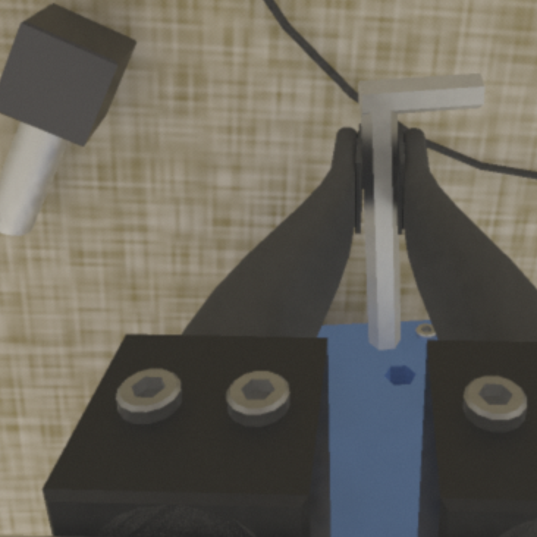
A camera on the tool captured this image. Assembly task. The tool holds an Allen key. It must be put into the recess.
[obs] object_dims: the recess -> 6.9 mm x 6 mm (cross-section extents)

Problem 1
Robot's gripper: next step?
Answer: Tilt the Allen key's rear end 2 degrees right, pivoting on its tip. Move the Allen key 0.33 cm right and 0.89 cm away from the camera. Then slide it straight in.
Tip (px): (384, 342)
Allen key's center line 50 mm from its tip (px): (378, 94)
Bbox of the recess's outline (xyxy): [384, 365, 415, 385]
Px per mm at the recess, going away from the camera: 3.2
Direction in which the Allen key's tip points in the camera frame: [0.03, 0.93, 0.38]
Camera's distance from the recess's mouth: 16.0 cm
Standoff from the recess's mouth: 1.51 cm
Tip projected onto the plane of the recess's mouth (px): (383, 404)
